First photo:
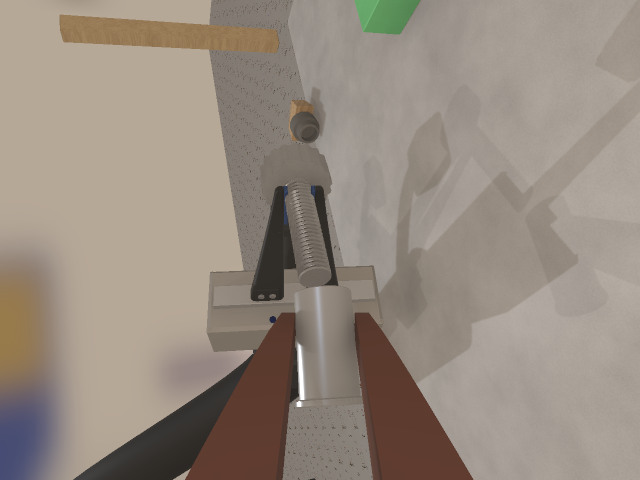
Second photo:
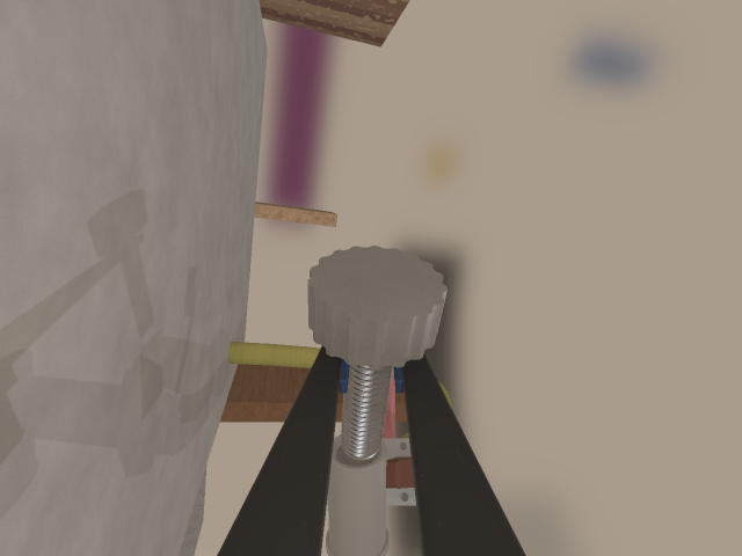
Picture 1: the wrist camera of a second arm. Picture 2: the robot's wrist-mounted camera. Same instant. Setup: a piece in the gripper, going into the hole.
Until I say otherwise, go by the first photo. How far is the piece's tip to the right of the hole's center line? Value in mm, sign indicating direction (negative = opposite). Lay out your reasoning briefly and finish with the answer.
Leading end at [315, 278], hole at [322, 292]
Gap along the axis ≈ 8.8 mm
Pushed straight in, it lands at [316, 297]
Its miss has a component of 6.3 px to the left
Scale that way ≈ 2.27 px/mm
Offset = 6.3 / 2.27 = 2.8 mm
So: -2.8
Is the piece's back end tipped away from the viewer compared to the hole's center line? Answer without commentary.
Yes
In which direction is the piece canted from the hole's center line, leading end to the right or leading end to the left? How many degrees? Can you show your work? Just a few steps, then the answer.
Leading end at [315, 278]
50 mm back along its center line: [300, 202]
If it were straight, that would be at [309, 180]
The difference has a component of 10.9 px to the left
At about 1.96 px/mm, that's 10.9 / 1.96 = 5.6 mm
Its back end leans asin(5.6 / 50) = 6° that way, so its leading end points to the right
So: 6 deg right
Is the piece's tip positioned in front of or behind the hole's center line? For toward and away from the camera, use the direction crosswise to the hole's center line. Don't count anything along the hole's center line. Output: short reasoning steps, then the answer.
The first photo: leading end at [315, 278], hole at [322, 292]
The second photo: leading end at [360, 442], hole at [356, 448]
Let g be the gap along the axis, d the offset away from the first photo's camera, and s the offset to the right in the first photo
s ≈ -2.8 mm
In the first photo it looks 6.7 mm out along the axis: 0.97 g - 0.23 d = 6.7
In the second photo it looks 2.1 mm out along the axis: 0.8 g - 0.59 d + 0.08 s = 2.1
Solving: g = 8.8 mm, d = 8.0 mm
So: Behind
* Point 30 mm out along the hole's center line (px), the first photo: [318, 228]
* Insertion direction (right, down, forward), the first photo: [0.07, 0.94, -0.34]
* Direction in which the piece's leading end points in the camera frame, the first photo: [0.17, 0.74, -0.65]
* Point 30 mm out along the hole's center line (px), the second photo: [356, 381]
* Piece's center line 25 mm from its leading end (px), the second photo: [365, 399]
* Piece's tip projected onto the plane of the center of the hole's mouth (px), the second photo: [361, 462]
